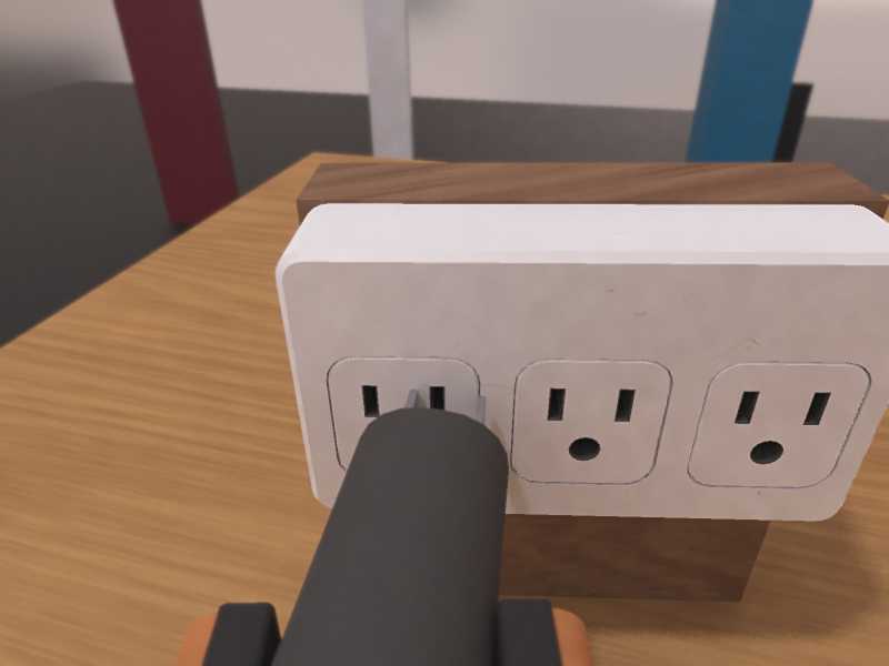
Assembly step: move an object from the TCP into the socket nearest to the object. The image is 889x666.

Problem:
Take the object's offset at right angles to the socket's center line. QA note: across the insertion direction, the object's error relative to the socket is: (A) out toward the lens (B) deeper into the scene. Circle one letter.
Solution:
A
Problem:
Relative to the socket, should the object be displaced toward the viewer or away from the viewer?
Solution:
Away from the viewer
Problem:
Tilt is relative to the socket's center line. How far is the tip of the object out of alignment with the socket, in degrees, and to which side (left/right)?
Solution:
5.8 degrees, right
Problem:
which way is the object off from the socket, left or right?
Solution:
right
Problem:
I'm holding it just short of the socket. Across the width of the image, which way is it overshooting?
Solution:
To the right.
